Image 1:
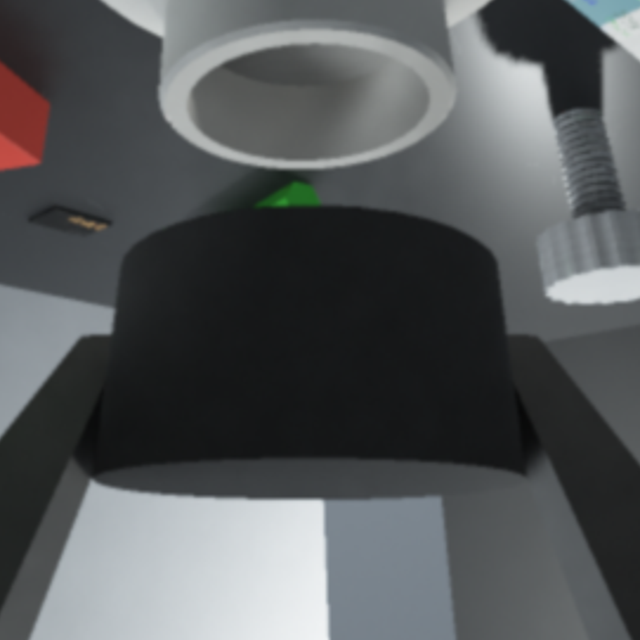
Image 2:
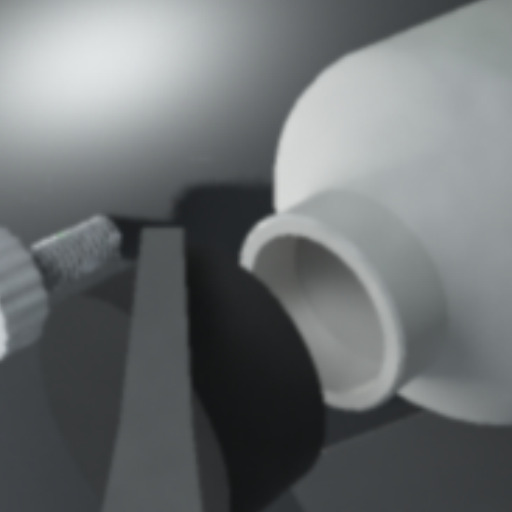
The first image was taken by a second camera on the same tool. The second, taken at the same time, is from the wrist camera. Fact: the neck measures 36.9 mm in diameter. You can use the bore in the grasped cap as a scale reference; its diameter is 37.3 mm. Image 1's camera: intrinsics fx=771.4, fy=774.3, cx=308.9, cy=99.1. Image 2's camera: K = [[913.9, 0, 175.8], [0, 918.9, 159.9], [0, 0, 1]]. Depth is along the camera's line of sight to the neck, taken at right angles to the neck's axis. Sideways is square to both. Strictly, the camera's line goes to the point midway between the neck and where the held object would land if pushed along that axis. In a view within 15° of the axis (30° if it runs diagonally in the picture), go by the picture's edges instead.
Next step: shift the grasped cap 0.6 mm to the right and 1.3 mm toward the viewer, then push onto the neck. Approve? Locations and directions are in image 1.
Yes. It's already straight, so go ahead.
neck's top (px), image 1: (308, 110)
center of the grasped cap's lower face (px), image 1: (309, 278)
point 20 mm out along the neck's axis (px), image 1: (314, 267)
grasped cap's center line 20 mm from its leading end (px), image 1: (309, 473)
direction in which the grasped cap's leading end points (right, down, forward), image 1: [0.00, -0.86, 0.52]
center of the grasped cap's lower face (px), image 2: (223, 364)
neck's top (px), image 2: (313, 315)
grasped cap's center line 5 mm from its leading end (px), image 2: (201, 378)
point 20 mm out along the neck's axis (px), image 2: (232, 368)
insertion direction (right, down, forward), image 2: [0.74, -0.33, 0.59]
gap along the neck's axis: 20.8 mm
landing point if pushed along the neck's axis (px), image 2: (307, 309)
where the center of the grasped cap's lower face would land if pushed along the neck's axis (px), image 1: (304, 115)
